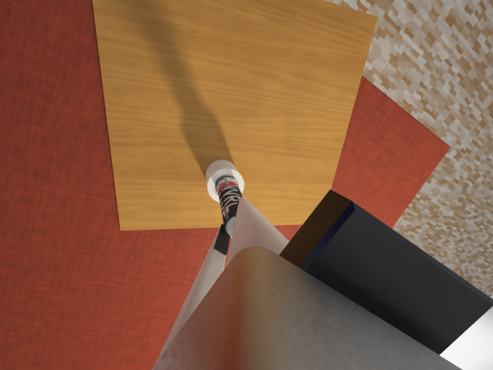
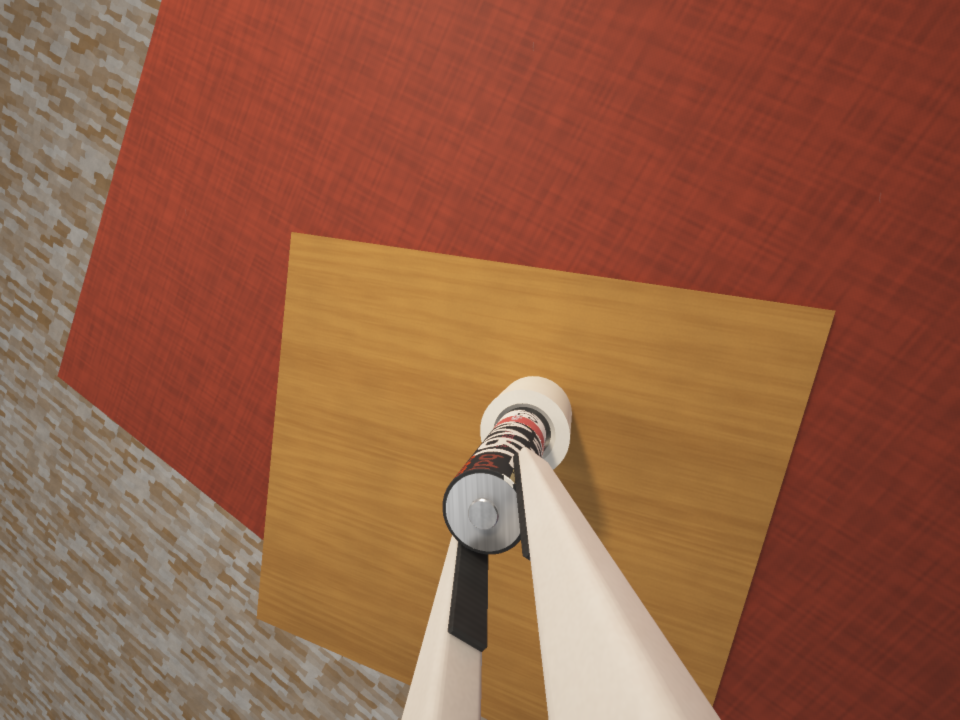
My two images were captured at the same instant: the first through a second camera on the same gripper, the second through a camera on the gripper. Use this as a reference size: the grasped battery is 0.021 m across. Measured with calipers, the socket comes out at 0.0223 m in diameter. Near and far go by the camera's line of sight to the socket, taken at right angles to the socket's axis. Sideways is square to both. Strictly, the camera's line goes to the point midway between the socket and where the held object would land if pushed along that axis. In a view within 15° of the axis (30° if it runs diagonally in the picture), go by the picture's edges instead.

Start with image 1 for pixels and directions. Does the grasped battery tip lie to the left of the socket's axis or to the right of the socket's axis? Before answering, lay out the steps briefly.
Tip at (227, 186), socket at (226, 186)
Gap along the axis ≈ 1.6 mm
Pushed straight in, it lands at (227, 186)
Its miss has a component of 1.0 px to the right
Scale that way ≈ 0.99 px/mm
Offset = 1.0 / 0.99 = 1.0 mm
Answer: right
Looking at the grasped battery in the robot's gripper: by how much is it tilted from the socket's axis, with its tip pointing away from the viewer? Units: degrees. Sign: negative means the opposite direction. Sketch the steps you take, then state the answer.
If it were straight, the grasped battery would be seen about 23° from end-on
It's seen about 24° from end-on
Its rear end leans 24 - 23 = 1° away from the viewer, so its tip points toward the viewer
Answer: -1
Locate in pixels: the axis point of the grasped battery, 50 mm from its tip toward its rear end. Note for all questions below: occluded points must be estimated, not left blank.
(235, 212)
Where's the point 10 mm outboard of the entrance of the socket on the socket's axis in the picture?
(227, 190)
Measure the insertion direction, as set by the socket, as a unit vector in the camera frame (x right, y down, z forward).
[-0.23, -0.35, 0.91]
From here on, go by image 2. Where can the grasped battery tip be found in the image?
(520, 434)
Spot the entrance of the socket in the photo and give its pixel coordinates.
(523, 434)
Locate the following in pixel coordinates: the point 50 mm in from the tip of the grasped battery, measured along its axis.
(499, 480)
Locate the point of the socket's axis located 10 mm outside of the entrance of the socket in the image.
(520, 441)
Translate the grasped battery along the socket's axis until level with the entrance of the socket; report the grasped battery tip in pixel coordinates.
(521, 433)
